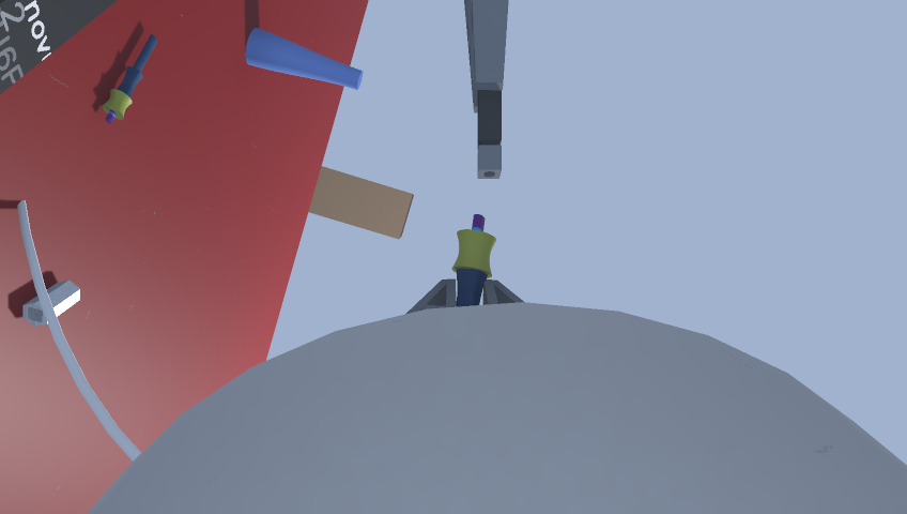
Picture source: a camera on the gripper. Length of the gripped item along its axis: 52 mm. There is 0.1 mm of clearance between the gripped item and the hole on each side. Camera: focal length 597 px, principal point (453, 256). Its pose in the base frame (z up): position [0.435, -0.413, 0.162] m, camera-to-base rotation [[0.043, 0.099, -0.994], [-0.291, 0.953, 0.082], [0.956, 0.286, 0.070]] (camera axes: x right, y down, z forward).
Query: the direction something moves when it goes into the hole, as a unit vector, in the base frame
[-0.28, -0.92, -0.26]
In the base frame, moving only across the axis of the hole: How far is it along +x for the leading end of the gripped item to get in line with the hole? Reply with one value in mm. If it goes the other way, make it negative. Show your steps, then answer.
Move right ≈ 2.5 mm, along [0.09, -0.29, 0.95]
Move farther from the camera ≈ -2.1 mm, along [-0.96, 0.24, 0.17]
x: 2.5 × 0.09 + -2.1 × -0.96 = 2.2 mm
Answer: +2.2
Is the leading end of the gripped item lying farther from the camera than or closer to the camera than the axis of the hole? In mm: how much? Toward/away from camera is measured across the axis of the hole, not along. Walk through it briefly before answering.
Tip at (479, 216), hole at (489, 174)
Gap along the axis ≈ 10.4 mm
Pushed straight in, it lands at (479, 177)
Its miss has a component of 2.6 px farther from the camera
Scale that way ≈ 1.25 px/mm
Offset = 2.6 / 1.25 = 2.1 mm
Answer: farther, 2.1 mm
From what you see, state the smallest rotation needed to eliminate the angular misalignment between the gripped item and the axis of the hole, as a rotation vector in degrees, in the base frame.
[7, -3, 2]
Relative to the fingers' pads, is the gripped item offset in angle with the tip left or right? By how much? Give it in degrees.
right, 7°
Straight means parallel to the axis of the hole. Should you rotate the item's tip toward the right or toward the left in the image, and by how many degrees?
Toward the left, 7°
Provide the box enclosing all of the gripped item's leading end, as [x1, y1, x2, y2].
[473, 213, 485, 219]
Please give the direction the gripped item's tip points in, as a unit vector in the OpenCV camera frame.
[0.13, -0.96, 0.24]
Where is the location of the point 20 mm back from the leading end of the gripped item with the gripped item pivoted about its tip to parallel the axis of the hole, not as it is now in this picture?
(479, 295)
